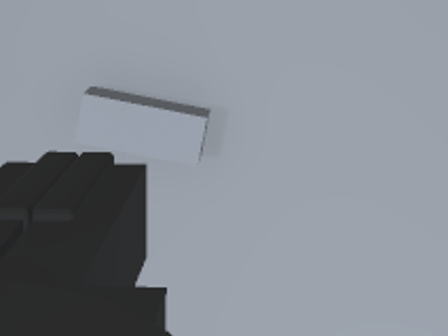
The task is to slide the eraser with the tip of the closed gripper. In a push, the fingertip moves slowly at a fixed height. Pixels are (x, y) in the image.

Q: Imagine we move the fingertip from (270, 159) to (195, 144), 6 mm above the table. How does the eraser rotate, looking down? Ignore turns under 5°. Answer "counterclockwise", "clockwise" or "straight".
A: straight
